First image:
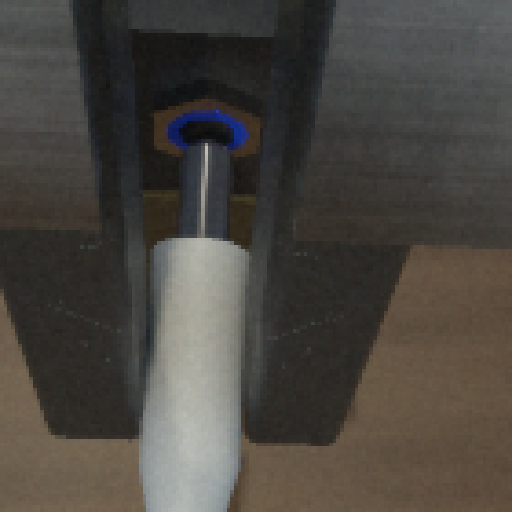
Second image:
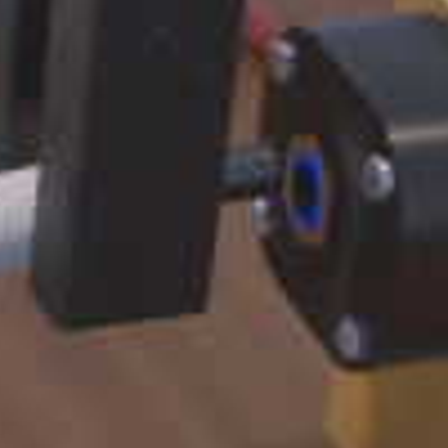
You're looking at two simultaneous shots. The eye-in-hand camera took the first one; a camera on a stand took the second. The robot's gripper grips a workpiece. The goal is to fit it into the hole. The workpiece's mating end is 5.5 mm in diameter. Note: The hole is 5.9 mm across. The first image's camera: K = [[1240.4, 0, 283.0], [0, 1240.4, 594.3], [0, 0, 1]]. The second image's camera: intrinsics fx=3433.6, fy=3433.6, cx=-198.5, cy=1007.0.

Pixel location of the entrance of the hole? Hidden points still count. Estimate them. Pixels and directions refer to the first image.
(206, 133)
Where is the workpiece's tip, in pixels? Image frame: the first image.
(208, 149)
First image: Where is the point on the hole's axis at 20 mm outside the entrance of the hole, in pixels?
(203, 312)
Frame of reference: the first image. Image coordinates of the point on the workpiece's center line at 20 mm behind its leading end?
(196, 342)
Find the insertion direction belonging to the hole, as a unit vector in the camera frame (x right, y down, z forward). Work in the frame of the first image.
[0.01, -0.98, 0.20]
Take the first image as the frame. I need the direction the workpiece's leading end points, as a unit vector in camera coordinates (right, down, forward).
[0.05, -1.00, 0.07]
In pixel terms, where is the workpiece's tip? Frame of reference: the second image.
(277, 165)
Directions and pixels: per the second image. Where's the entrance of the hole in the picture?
(306, 190)
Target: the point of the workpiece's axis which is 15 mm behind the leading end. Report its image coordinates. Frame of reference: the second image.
(138, 195)
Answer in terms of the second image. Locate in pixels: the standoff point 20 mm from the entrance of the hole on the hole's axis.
(127, 212)
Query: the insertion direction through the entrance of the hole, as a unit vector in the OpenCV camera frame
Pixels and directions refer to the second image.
[0.96, -0.17, 0.23]
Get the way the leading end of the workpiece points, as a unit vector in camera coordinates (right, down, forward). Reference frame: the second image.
[0.97, -0.23, 0.11]
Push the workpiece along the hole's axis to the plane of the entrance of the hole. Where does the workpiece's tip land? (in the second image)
(312, 160)
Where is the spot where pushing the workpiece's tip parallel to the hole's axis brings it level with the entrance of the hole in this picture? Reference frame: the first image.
(208, 114)
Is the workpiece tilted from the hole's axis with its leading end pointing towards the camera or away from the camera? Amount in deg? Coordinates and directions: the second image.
6 degrees towards
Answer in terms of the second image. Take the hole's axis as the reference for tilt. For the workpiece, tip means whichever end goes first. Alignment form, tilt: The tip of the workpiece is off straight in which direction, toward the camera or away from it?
The tip is off straight by 6° toward the camera.
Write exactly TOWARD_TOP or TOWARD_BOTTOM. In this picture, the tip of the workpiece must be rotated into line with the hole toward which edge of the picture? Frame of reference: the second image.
TOWARD_BOTTOM
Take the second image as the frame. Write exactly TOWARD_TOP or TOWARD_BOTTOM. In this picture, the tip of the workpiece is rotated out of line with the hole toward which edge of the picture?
TOWARD_TOP
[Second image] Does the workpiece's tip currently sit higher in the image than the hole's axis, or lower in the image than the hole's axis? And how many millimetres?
2.9 mm higher
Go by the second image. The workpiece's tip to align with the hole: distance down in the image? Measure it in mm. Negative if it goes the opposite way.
2.9
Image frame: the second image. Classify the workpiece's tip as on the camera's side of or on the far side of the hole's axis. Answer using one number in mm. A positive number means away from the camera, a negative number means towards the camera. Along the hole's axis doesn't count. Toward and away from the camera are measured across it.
-2.0
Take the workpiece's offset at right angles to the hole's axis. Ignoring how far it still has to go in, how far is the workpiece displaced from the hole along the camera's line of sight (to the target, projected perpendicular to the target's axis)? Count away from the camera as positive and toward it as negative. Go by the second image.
-2.0 mm
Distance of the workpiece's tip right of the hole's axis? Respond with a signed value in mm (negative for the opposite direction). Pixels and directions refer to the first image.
0.2
